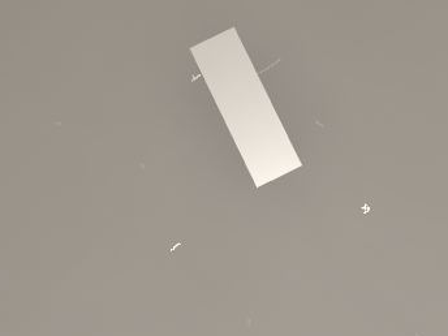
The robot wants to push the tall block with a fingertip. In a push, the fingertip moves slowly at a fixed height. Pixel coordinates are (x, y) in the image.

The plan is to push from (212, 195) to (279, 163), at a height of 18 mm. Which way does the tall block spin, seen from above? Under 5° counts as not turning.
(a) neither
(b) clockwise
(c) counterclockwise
c
